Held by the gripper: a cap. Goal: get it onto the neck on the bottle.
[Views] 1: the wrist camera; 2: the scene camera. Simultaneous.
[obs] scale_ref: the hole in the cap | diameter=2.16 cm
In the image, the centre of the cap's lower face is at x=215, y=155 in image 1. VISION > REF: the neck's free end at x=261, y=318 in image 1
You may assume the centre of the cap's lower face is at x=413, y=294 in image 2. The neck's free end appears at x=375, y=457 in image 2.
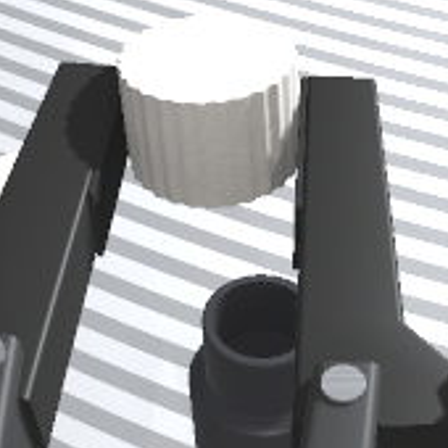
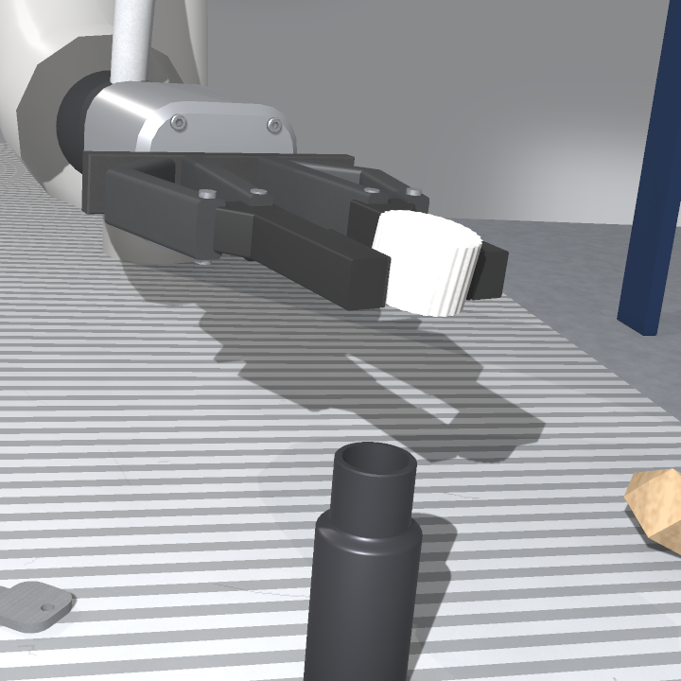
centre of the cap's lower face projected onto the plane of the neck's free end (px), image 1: x=222, y=318
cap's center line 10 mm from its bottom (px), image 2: x=423, y=256
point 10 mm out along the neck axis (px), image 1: x=261, y=285
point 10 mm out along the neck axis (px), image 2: x=379, y=420
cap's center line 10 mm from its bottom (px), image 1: x=210, y=99
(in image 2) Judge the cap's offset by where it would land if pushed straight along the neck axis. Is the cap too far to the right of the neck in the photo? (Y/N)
Y
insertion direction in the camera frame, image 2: [-0.08, 0.95, 0.30]
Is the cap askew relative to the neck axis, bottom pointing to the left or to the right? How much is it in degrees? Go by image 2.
left, 9 deg
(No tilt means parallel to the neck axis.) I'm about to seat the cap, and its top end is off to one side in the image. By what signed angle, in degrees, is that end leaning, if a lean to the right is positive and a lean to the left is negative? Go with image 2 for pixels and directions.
9°
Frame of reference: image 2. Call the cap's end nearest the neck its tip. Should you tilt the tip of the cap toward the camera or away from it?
toward
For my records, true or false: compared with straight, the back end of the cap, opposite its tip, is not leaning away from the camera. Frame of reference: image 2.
True
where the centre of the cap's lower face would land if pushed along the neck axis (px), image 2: x=396, y=452
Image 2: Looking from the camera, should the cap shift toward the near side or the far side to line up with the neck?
Near side
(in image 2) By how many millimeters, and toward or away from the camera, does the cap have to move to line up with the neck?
4 mm toward the camera.
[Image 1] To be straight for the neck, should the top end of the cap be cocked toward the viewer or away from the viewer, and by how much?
Toward the viewer, 10°
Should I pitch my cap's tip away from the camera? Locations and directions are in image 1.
Yes.
